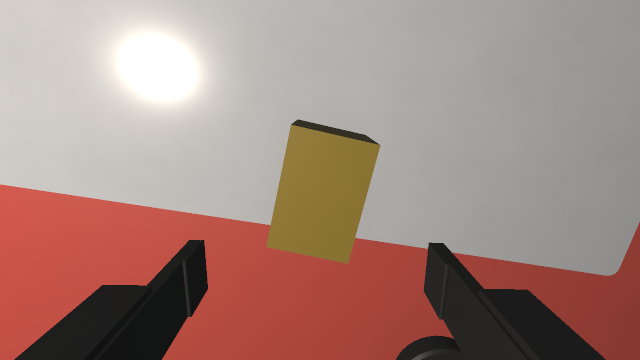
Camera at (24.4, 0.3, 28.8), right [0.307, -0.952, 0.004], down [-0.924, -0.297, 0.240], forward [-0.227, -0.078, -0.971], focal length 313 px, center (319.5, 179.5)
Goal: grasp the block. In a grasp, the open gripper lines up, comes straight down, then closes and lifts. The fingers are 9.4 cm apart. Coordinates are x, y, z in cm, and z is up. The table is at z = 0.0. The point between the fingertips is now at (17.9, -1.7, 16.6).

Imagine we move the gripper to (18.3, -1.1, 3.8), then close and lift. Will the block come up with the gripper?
Yes.

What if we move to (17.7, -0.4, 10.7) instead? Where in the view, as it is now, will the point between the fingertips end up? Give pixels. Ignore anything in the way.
(296, 213)

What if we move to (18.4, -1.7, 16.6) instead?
(320, 254)

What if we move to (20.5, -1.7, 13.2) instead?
(332, 188)

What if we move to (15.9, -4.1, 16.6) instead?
(354, 318)
